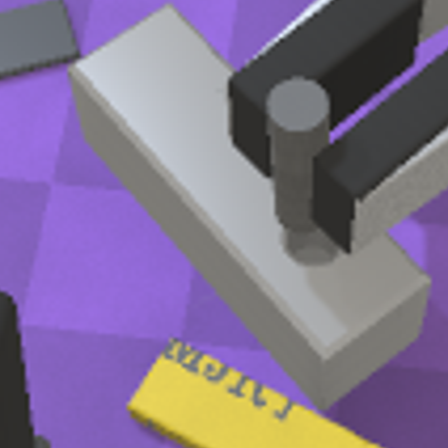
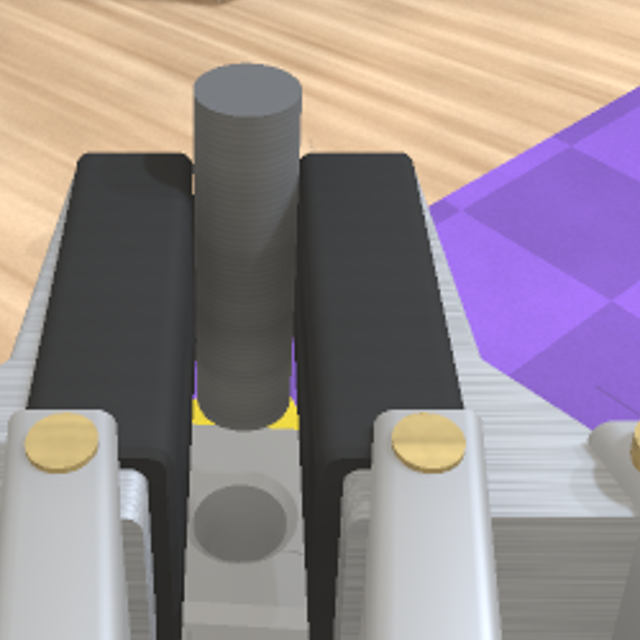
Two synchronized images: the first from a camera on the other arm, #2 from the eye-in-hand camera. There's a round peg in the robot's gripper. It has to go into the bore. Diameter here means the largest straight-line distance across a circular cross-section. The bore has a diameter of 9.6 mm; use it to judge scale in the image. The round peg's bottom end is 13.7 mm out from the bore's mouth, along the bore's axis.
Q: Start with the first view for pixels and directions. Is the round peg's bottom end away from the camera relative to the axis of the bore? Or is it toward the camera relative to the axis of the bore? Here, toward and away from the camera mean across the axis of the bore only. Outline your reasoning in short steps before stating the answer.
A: The first view: tip at (301, 210), bore at (313, 237)
The second view: tip at (243, 397), bore at (240, 515)
Let g be the gap along the axis, d the offset away from the first view's camera, and s the offset to the right in the first view
s ≈ -2.3 mm
In the first view it looks 4.6 mm out along the axis: 0.45 g + 0.89 d + 0.01 s = 4.6
In the second view it looks 10.9 mm out along the axis: 0.63 g - 0.55 d - 0.54 s = 10.9
Solving: g = 13.8 mm, d = -1.8 mm
Answer: Toward

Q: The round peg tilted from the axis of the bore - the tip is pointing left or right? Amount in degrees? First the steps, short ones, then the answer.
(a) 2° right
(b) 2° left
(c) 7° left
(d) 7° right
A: Tip at (301, 210)
30 mm back along its center line: (298, 119)
If it were straight, that would be at (304, 117)
The difference has a component of 5.8 px left
At about 6.65 px/mm, that's 5.8 / 6.65 = 0.9 mm
Its top leans asin(0.9 / 30) = 2° that way, so its tip points right
Answer: a

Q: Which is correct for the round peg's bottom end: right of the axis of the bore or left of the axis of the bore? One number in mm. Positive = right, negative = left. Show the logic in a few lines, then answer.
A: Tip at (301, 210), bore at (313, 237)
Gap along the axis ≈ 13.7 mm
Pushed straight in, it lands at (300, 246)
Its miss has a component of 12.7 px left
Scale that way ≈ 5.6 px/mm
Offset = 12.7 / 5.6 = 2.3 mm
Answer: -2.3
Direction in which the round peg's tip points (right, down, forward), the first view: [0.01, 0.43, 0.90]
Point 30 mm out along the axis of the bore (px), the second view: (239, 288)
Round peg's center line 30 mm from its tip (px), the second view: (246, 133)
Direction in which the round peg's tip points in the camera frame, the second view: [-0.01, 0.86, 0.51]
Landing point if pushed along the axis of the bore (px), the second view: (243, 492)
